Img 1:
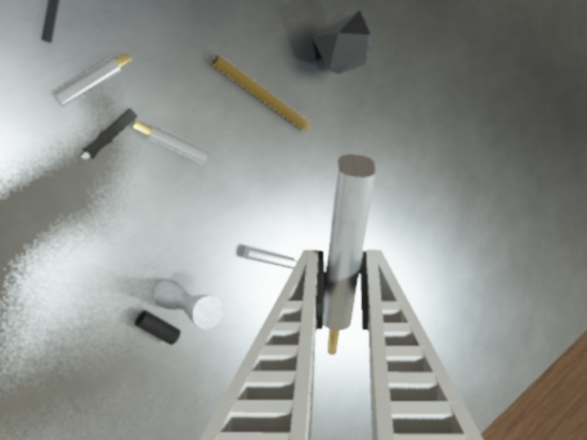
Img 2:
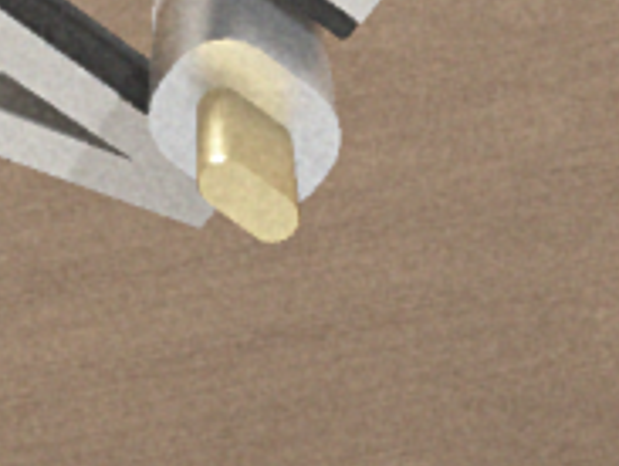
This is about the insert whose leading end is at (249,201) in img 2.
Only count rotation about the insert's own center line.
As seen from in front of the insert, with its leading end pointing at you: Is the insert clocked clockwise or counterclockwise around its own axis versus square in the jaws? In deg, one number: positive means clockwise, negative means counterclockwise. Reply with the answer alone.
0
